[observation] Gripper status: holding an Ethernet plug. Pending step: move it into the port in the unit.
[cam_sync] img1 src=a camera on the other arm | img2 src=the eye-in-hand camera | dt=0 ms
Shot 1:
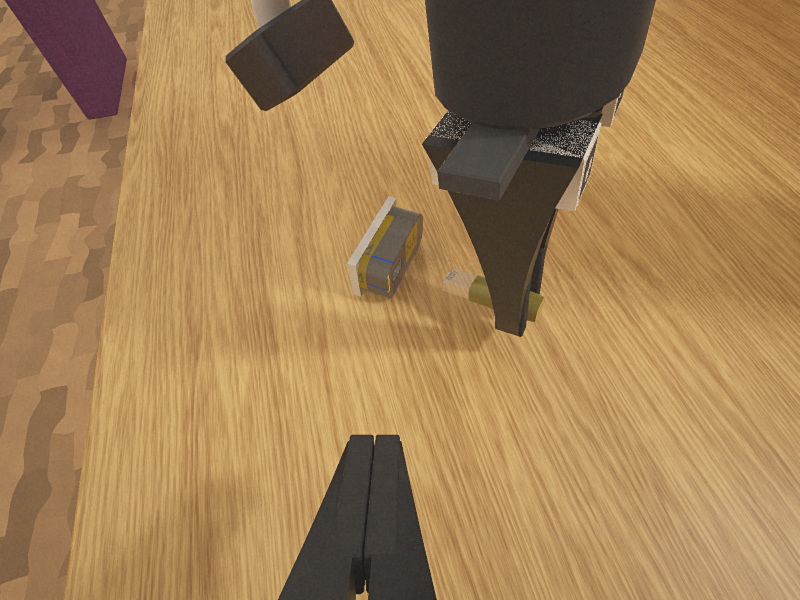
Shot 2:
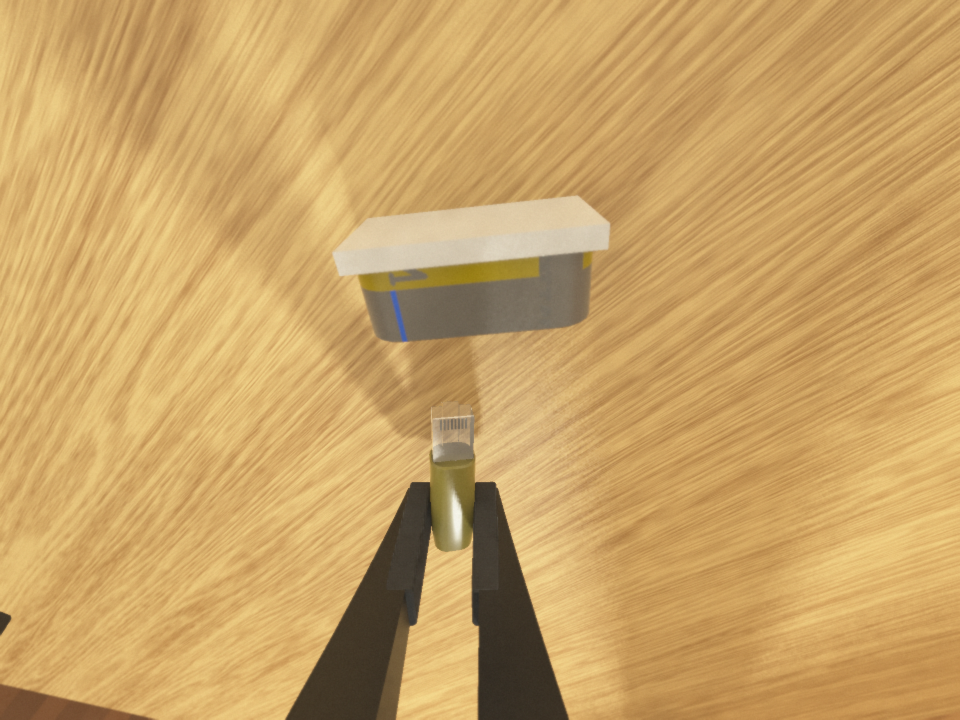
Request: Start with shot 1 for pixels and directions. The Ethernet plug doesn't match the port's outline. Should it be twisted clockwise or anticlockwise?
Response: anticlockwise
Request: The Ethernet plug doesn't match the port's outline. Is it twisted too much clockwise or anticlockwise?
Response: clockwise
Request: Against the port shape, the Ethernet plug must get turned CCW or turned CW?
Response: CCW
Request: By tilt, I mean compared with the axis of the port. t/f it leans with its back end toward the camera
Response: true
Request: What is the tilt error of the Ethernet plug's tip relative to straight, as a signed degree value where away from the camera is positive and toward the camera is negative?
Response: +11°
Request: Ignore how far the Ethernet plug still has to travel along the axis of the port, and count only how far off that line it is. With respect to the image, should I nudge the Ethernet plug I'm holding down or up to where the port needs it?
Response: down
